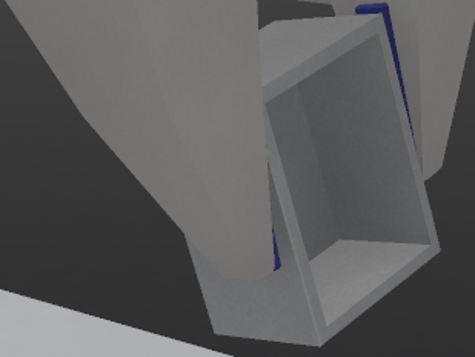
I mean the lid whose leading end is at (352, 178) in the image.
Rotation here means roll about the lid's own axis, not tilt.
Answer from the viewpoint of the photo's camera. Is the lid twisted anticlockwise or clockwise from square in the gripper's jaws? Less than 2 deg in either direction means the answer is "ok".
Anticlockwise

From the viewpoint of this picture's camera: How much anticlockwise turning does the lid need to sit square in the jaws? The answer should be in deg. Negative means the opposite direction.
-4

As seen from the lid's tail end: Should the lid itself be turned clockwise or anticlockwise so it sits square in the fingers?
Anticlockwise
